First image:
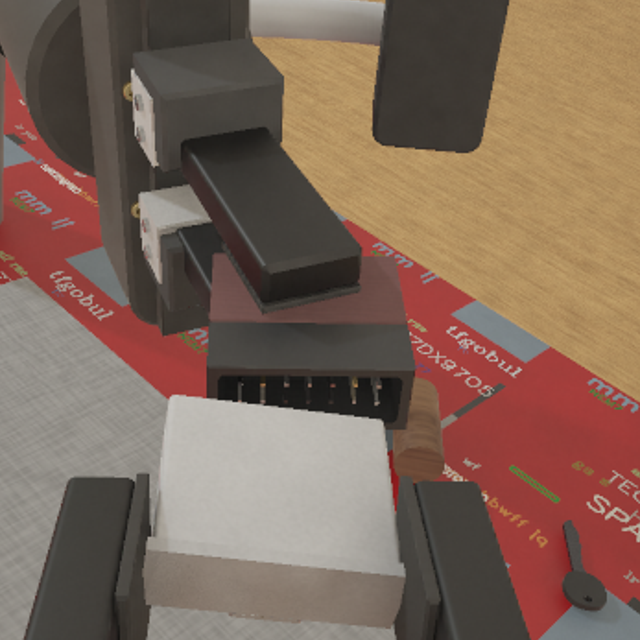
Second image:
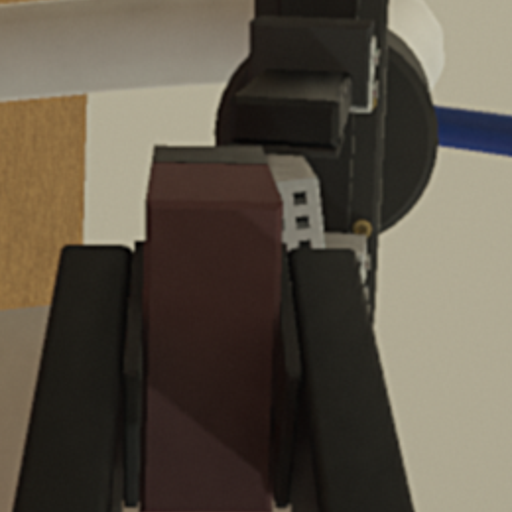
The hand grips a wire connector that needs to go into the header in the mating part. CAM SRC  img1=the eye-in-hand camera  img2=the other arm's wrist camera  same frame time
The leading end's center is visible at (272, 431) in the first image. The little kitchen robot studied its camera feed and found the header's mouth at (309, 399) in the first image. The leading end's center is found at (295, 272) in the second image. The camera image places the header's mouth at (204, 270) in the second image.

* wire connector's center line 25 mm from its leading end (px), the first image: (273, 569)
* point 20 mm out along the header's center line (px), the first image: (314, 484)
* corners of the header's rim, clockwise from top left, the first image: (217, 374), (403, 377), (396, 423), (218, 421)
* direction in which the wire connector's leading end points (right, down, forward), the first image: [0.00, -0.61, 0.79]
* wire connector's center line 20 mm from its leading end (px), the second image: (284, 240)
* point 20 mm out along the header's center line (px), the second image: (202, 234)
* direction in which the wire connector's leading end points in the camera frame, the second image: [0.05, 0.10, -0.99]
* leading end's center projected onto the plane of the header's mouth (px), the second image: (312, 320)
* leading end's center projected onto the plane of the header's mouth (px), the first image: (270, 330)
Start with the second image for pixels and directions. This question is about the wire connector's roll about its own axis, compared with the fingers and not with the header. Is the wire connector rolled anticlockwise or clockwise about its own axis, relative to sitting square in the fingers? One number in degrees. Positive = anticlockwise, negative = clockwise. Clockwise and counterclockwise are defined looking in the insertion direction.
-8
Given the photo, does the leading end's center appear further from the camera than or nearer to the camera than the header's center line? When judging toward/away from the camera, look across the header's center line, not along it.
further
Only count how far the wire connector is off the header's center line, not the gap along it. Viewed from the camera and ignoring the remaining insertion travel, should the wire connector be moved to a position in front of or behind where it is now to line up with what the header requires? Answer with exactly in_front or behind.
in_front
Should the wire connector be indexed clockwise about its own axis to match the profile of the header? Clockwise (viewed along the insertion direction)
no
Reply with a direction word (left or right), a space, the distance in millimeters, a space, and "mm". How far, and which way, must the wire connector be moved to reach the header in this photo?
left 14.0 mm
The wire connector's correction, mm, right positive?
-14.0 mm
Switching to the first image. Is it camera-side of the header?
Yes.
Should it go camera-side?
No.
